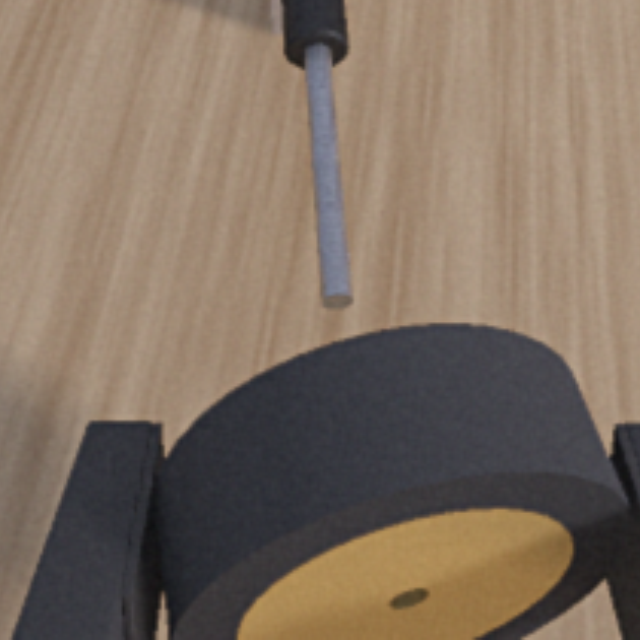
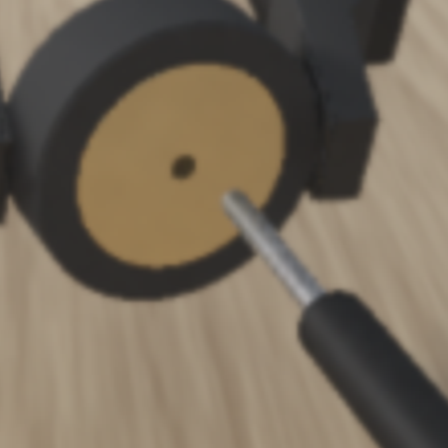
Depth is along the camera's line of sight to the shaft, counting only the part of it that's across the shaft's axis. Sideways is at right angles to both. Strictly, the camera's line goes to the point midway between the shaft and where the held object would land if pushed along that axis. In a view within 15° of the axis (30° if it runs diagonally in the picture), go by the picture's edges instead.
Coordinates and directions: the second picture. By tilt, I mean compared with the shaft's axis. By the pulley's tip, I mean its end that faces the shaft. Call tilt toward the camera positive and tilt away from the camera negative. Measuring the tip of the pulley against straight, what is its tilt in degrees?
-10°

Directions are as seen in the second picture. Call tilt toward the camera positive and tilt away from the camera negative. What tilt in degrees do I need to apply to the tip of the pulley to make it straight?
+10°

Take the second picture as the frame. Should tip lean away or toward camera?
toward

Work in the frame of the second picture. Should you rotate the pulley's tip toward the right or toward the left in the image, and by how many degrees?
Toward the left, 3°

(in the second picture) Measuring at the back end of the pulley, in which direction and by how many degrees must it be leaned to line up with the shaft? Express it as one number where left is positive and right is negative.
-3°

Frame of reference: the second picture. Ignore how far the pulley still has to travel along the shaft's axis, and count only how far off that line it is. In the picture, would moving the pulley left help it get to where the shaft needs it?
No
